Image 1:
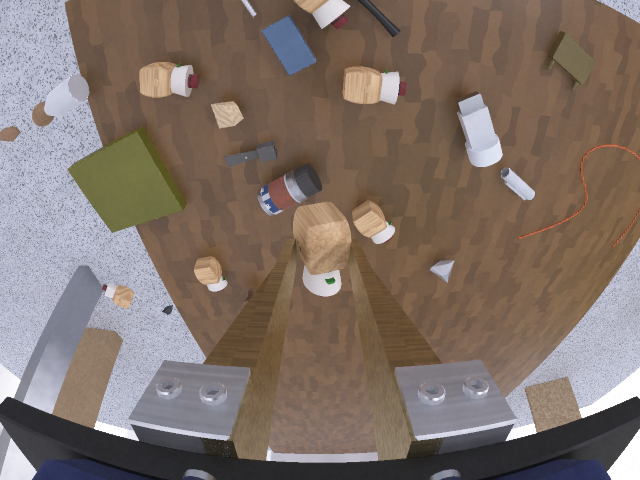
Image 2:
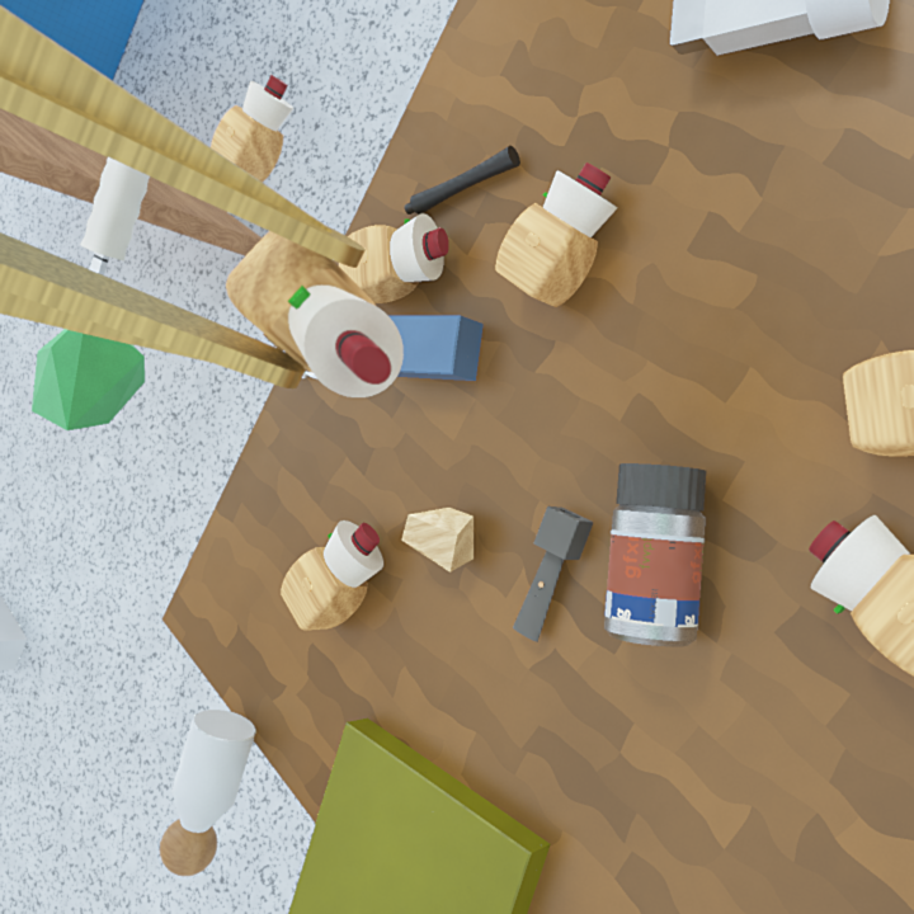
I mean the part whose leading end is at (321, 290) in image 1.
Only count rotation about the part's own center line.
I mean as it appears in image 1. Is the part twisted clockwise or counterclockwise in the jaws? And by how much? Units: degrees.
20 degrees counterclockwise
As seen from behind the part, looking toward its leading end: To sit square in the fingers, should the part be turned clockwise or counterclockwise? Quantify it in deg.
20 degrees clockwise
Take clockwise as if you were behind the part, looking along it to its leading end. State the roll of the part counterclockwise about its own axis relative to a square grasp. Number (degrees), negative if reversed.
+20
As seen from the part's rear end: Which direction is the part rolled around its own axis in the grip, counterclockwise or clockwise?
counterclockwise
